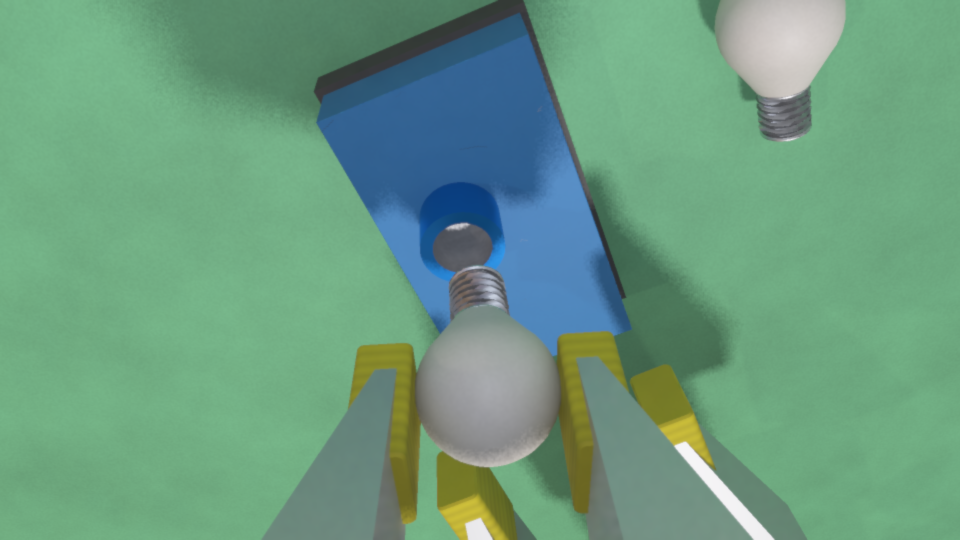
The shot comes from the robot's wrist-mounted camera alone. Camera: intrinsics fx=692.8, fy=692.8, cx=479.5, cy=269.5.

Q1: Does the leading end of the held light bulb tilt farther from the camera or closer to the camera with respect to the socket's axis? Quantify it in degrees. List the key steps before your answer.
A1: Leading end at [476, 284]
30 mm back along its center line: [489, 402]
If it were straight, that would be at [488, 389]
The difference has a component of 13.8 px farther from the camera
At about 3.98 px/mm, that's 13.8 / 3.98 = 3.5 mm
Its tail end leans asin(3.5 / 30) = 7° that way, so its leading end points closer to the camera
=> Closer, 7 deg

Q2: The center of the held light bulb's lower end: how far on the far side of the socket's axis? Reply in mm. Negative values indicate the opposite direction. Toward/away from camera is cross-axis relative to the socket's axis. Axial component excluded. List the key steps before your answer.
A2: Leading end at [476, 284], socket at [462, 248]
Gap along the axis ≈ 11.3 mm
Pushed straight in, it lands at [473, 253]
Its miss has a component of 5.7 px farther from the camera
Scale that way ≈ 3.73 px/mm
Offset = 5.7 / 3.73 = 1.5 mm
=> 1.5

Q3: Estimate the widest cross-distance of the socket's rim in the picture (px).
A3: 60 px

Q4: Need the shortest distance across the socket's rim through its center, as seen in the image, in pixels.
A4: 49 px

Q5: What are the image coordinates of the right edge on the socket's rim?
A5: [492, 245]

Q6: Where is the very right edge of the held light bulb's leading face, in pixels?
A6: [504, 281]

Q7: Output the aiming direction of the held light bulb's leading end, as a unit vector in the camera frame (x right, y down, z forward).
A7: [-0.08, -0.68, 0.73]
